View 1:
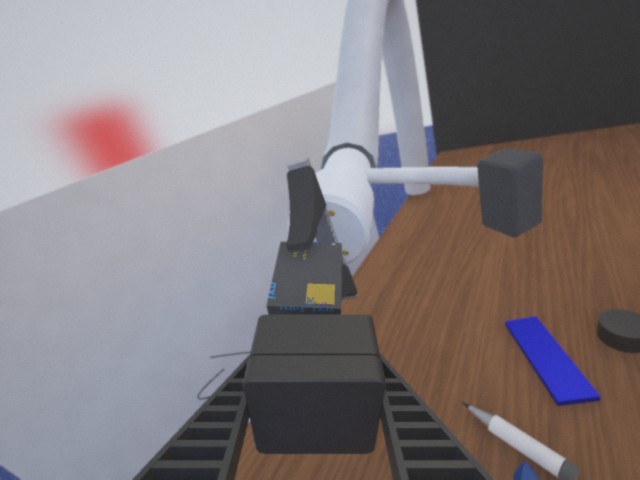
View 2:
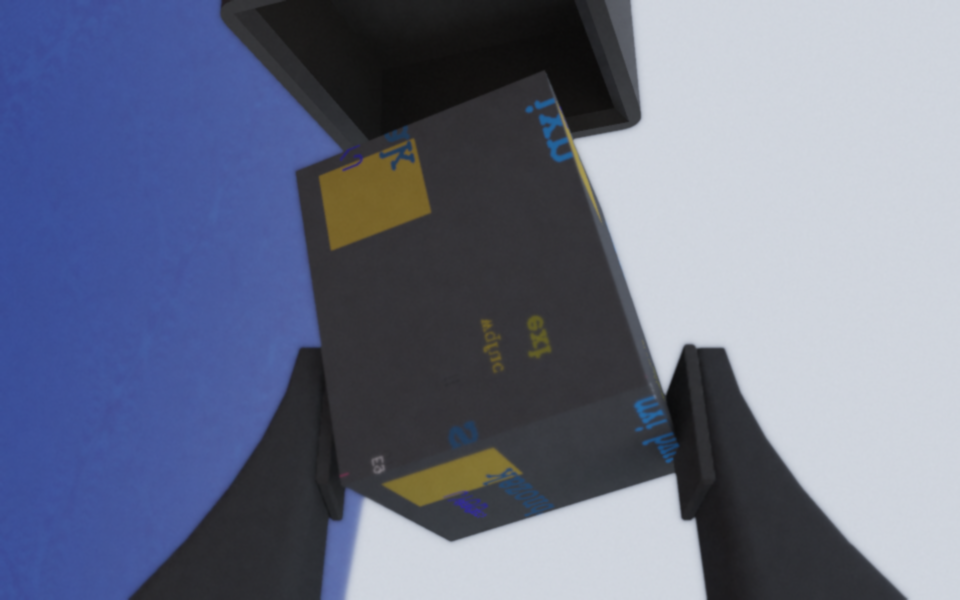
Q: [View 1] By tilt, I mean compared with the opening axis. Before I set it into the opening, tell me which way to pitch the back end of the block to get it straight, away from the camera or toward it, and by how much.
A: Away from the camera by 13°

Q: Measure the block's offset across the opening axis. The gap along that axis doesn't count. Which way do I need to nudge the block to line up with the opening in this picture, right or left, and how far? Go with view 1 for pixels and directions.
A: Right, 5.7 mm

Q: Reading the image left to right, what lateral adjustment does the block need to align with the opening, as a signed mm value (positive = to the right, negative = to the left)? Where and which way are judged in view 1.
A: +5.7 mm

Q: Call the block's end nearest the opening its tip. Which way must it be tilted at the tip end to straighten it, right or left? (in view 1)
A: right

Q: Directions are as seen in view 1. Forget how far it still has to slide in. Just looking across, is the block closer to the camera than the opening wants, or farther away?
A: farther away
